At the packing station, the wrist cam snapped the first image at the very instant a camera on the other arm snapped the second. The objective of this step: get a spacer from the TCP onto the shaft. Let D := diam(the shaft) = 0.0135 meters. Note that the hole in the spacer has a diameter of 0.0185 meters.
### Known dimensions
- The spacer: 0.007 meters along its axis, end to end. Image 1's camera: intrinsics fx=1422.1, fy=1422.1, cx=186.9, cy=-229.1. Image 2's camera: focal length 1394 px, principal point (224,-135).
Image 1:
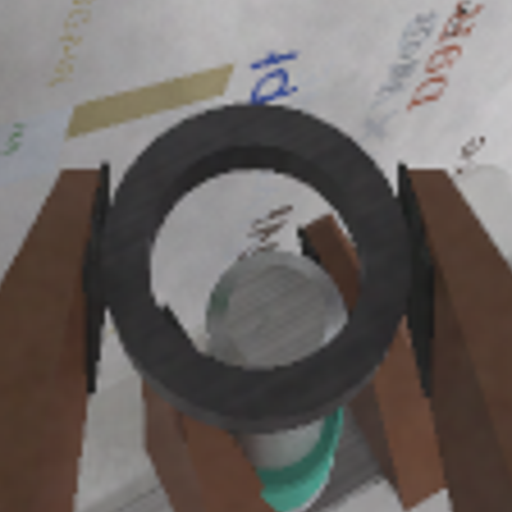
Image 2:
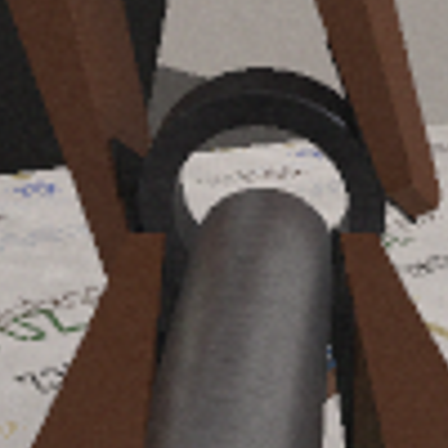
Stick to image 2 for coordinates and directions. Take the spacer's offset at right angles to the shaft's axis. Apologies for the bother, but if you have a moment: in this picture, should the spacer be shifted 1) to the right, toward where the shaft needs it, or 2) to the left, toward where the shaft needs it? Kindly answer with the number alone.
1
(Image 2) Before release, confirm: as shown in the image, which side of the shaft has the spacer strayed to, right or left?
Left
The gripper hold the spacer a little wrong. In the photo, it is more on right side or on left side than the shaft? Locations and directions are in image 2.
Left side
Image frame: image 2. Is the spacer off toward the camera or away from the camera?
away from the camera
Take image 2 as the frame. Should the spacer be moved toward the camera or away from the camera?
toward the camera
